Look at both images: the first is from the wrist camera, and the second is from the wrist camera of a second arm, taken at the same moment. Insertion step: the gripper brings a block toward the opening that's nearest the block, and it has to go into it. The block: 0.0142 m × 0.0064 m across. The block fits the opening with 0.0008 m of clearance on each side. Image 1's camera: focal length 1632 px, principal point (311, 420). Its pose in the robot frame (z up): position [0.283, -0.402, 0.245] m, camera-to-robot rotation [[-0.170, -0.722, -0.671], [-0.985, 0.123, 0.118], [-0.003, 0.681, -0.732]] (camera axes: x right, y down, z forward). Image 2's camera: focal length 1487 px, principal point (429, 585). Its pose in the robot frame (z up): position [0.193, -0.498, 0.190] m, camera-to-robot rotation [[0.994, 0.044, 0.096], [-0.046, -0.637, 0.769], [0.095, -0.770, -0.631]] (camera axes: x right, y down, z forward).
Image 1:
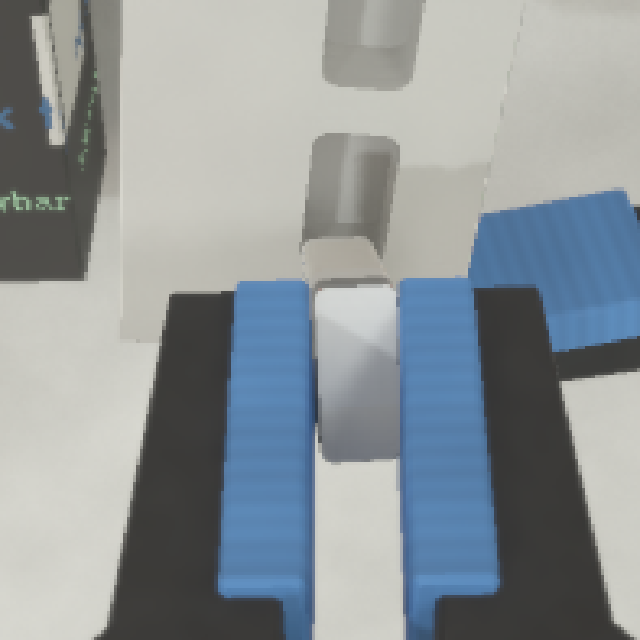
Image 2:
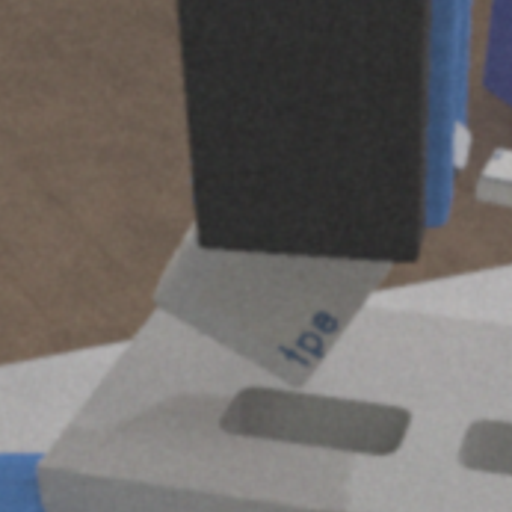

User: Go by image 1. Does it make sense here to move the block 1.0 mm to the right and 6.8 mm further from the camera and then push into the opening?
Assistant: Not yet. That move goes the wrong way. Tilt the block's back end 4° to the left and 31° further from the camera, pivoting on its tip. Roll it 7° clockwise, as seen from its back end. Shift the block 1.0 mm to the right and 6.8 mm nearer to the camera. Then push it straight in.
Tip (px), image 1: (339, 313)
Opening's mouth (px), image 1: (349, 202)
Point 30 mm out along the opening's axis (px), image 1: (352, 439)
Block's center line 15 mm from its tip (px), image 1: (350, 349)
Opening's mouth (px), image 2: (316, 419)
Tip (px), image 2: (235, 327)
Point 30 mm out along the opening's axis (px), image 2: (309, 70)
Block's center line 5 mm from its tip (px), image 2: (263, 284)
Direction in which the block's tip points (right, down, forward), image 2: [-0.54, 0.58, 0.61]
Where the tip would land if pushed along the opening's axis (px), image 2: (240, 407)
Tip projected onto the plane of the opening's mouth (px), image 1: (339, 258)
